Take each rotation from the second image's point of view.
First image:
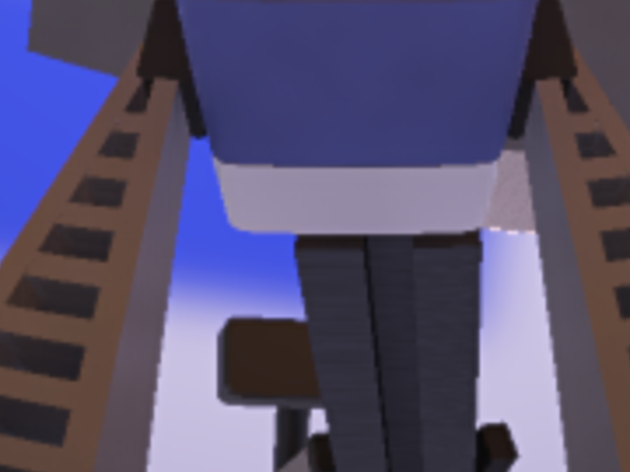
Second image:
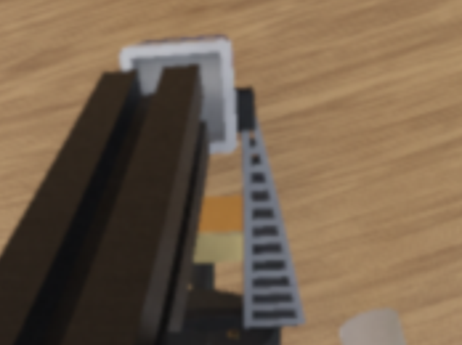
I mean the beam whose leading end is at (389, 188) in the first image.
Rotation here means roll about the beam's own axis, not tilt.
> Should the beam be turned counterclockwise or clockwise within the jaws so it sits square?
clockwise
